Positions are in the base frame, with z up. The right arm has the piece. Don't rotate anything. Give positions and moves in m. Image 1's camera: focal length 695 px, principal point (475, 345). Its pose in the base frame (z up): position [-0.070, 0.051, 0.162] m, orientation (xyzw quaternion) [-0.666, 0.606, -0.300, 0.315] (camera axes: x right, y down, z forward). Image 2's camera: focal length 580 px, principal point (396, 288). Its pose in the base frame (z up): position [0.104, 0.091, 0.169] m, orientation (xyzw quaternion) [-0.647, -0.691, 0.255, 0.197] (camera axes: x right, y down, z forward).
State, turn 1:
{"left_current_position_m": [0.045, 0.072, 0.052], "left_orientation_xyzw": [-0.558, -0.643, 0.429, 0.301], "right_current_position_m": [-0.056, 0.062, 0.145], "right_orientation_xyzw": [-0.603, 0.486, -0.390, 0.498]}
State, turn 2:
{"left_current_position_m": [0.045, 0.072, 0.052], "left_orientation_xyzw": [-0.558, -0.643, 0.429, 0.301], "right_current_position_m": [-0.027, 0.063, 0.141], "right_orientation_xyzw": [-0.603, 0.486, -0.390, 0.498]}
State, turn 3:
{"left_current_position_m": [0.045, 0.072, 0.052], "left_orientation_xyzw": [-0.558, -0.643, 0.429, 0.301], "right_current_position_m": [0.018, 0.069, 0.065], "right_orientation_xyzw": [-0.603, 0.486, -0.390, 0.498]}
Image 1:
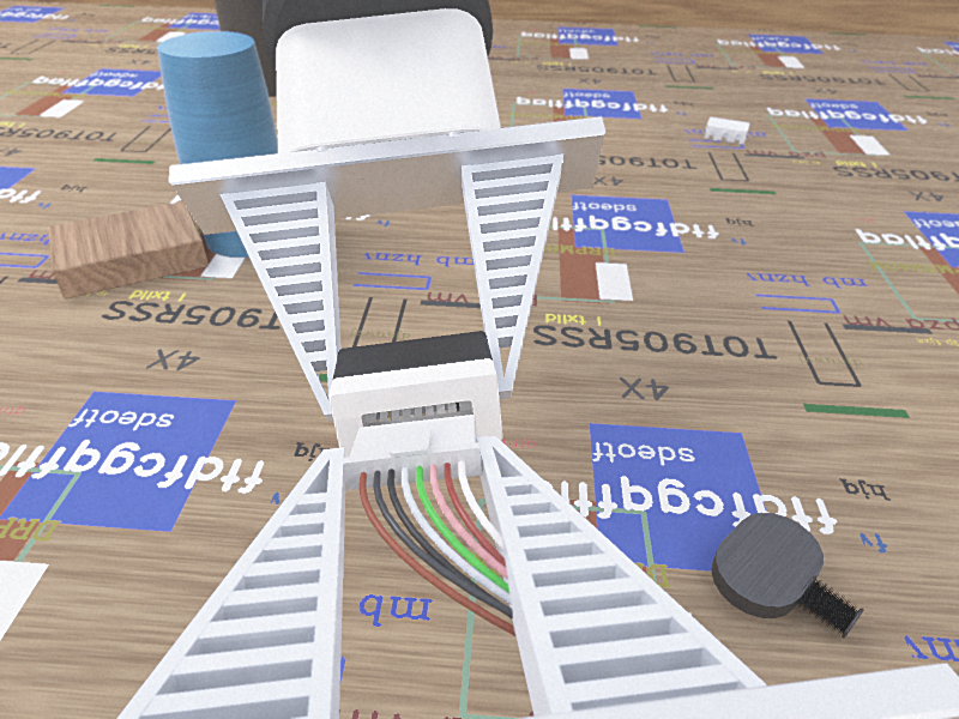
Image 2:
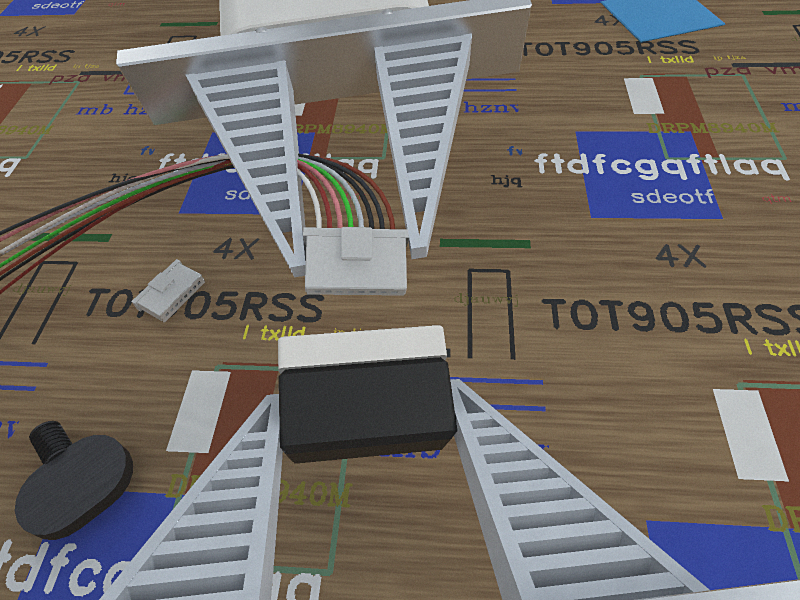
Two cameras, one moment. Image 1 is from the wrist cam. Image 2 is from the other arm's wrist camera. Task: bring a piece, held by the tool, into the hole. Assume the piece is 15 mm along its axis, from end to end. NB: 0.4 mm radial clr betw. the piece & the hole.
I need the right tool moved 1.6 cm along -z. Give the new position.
[0.018, 0.069, 0.049]
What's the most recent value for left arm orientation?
[-0.558, -0.643, 0.429, 0.301]
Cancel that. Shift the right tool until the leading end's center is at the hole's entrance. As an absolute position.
[0.028, 0.071, 0.059]
